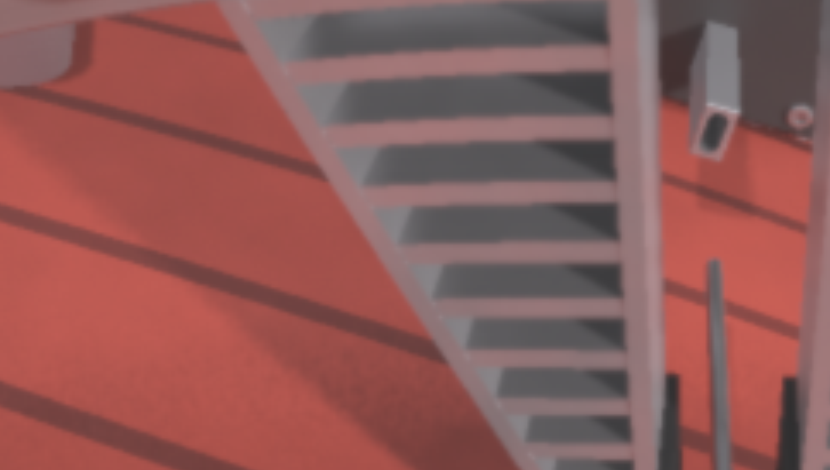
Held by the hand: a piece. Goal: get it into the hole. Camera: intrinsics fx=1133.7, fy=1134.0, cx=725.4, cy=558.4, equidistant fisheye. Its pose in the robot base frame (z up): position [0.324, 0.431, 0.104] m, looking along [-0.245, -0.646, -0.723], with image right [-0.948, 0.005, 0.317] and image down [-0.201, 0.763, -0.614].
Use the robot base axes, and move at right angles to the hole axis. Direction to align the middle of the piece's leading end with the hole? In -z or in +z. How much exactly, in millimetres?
8.3 mm +z
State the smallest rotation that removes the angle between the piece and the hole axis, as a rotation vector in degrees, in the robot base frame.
[-1, 0, -1]
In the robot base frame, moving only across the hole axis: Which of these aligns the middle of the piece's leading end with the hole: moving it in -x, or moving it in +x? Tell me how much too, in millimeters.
2.9 mm +x
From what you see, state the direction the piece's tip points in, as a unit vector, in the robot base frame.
[0.02, -1.00, -0.02]
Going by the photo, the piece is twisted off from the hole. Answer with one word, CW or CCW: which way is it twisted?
CCW
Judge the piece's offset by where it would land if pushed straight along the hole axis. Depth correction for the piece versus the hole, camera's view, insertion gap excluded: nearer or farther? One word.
nearer
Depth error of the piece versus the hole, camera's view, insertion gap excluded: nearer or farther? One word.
farther
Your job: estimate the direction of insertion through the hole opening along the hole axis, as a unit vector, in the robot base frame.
[0.00, -1.00, 0.00]
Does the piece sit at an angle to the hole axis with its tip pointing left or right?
Left
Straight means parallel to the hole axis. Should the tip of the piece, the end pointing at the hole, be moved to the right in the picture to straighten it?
Yes
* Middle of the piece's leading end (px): [713, 277]
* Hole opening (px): [713, 133]
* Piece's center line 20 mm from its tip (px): [716, 352]
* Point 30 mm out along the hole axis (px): [712, 220]
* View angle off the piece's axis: 35°
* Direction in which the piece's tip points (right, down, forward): [-0.03, -0.75, 0.66]
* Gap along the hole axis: 34.0 mm
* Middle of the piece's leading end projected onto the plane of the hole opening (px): [714, 173]
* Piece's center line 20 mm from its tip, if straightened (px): [713, 354]
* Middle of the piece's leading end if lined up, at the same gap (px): [712, 233]
